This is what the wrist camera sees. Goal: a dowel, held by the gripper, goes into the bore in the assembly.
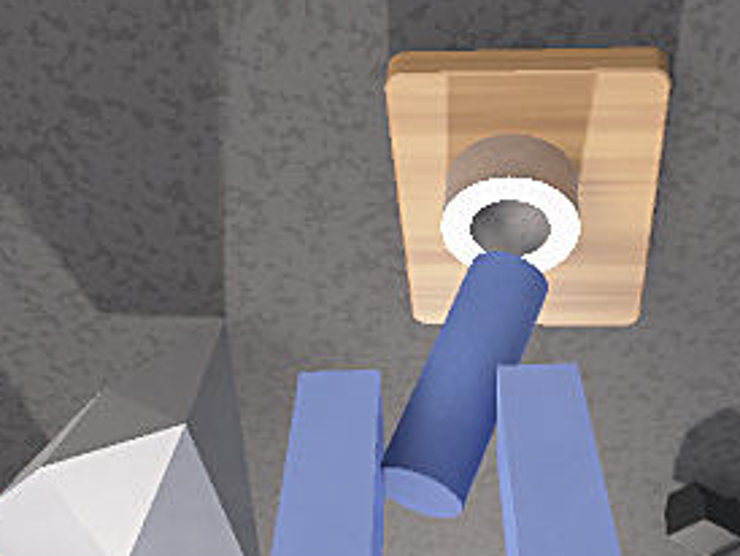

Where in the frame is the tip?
[508, 278]
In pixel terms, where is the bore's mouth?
[510, 229]
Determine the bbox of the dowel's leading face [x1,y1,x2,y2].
[469, 250, 548, 305]
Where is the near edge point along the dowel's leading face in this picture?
[508, 252]
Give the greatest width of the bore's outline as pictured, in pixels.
81 px
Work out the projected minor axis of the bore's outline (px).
58 px
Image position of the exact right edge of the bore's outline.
[550, 230]
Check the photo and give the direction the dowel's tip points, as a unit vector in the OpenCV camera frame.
[0.37, -0.78, 0.51]
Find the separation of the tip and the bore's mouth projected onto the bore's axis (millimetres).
12 mm
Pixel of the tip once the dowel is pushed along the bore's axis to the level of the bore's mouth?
[510, 229]
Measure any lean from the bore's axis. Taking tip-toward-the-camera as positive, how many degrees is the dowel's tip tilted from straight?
6 degrees
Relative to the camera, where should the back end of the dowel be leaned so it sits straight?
Toward the camera
